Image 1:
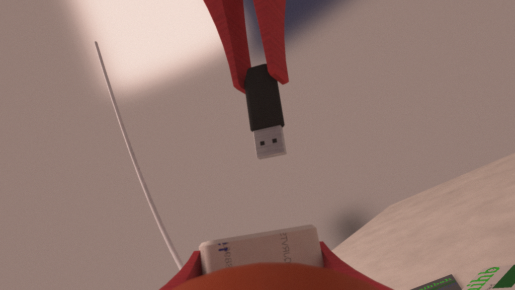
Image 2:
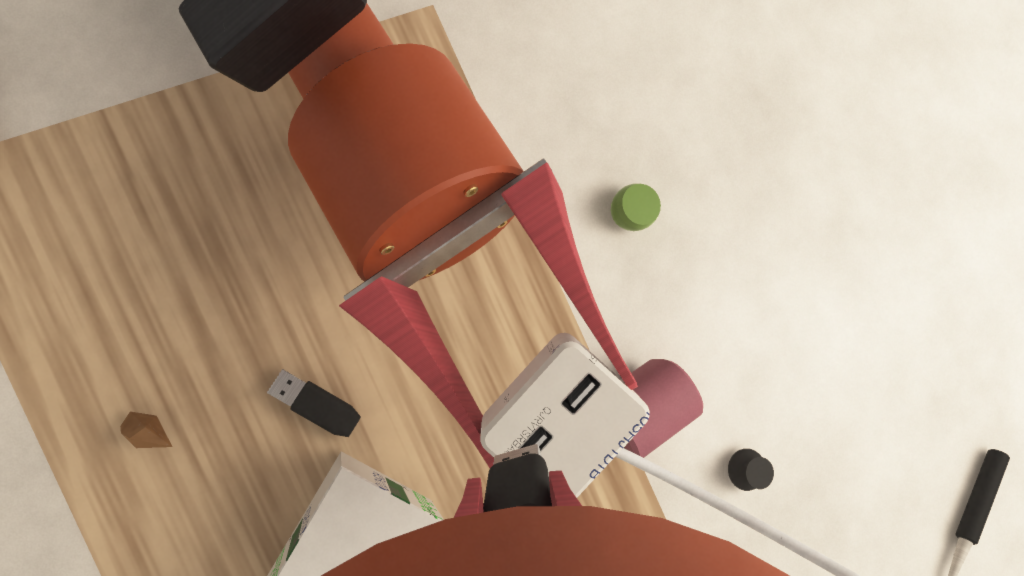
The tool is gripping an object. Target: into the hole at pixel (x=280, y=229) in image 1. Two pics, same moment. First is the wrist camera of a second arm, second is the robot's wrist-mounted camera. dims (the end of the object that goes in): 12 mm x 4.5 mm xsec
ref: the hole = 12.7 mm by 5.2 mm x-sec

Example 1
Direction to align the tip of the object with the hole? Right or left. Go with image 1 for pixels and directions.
Left
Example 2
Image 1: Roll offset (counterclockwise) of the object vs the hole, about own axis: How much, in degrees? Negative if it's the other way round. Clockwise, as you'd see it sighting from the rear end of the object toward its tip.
-31
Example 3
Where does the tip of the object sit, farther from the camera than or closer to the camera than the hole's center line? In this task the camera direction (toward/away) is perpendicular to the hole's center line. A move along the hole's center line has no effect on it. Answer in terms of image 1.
Closer
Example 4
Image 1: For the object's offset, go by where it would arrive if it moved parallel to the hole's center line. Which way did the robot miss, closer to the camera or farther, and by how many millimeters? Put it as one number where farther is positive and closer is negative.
-8.3 mm
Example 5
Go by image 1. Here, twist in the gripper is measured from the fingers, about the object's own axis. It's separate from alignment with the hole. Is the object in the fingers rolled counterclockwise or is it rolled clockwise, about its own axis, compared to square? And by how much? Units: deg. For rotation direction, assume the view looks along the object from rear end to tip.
Counterclockwise, 12°
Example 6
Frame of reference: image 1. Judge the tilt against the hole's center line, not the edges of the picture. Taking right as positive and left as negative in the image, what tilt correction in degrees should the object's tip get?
2°
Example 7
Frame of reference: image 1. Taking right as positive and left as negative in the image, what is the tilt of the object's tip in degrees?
-2°
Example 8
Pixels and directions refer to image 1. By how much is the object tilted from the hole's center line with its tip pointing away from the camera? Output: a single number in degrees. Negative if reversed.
+2
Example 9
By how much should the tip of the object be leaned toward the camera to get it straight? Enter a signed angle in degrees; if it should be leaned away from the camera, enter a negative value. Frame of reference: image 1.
2°
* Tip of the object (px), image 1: (271, 156)
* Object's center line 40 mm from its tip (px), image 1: (258, 69)
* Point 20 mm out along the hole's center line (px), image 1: (272, 182)
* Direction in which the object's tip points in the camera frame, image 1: [0.13, 0.96, -0.23]
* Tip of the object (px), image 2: (518, 457)
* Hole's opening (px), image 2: (533, 446)
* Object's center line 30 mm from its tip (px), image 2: (517, 501)
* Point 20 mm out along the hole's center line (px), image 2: (537, 468)
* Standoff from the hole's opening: 29.7 mm
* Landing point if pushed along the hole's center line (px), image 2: (515, 426)
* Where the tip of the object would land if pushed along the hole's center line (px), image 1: (284, 228)
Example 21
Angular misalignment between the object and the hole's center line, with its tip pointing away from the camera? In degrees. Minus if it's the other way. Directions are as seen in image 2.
+1
